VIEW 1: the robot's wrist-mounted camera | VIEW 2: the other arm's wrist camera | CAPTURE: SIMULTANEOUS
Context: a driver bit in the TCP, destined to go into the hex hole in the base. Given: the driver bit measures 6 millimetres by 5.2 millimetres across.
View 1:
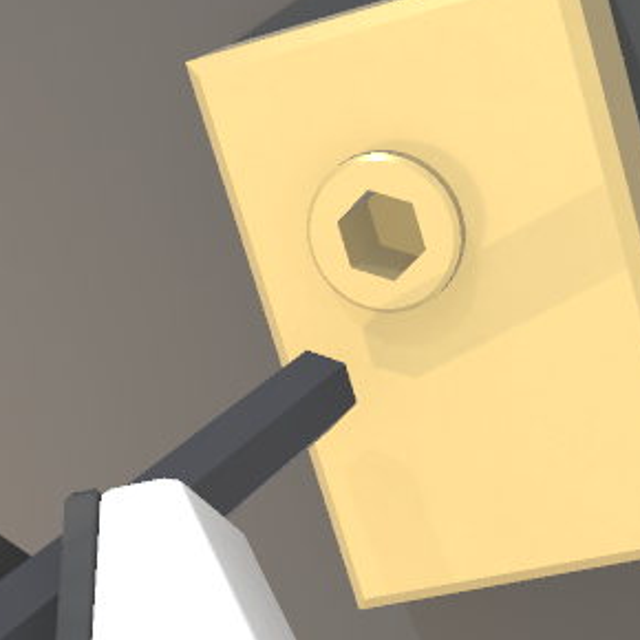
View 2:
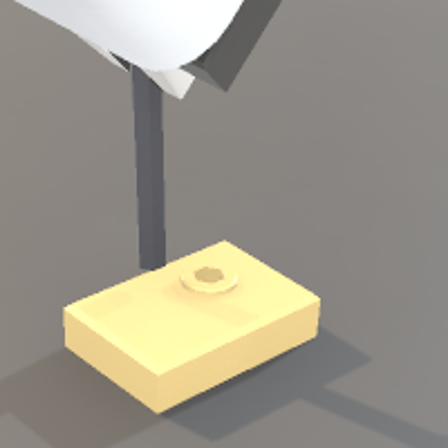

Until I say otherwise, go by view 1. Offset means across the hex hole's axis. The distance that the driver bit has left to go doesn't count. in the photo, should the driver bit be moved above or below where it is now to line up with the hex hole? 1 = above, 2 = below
1

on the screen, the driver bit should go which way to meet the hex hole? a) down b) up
b

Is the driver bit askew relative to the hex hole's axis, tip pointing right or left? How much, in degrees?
right, 3.0 degrees

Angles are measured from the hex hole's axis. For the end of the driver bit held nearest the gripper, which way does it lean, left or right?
left

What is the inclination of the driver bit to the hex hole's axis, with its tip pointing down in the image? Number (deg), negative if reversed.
-0.7

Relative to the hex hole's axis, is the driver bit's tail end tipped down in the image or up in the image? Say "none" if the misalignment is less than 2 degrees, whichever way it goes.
none
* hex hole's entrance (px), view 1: (381, 235)
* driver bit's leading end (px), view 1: (320, 388)
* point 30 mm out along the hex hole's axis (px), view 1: (229, 352)
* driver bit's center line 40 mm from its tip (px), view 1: (54, 603)
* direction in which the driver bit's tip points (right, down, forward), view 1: [0.32, -0.38, 0.87]
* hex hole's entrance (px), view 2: (209, 275)
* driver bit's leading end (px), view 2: (151, 264)
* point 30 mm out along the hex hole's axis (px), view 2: (215, 124)
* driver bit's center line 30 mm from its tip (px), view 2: (146, 108)
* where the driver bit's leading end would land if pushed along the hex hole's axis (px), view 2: (151, 275)
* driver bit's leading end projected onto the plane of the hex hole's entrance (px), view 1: (330, 379)
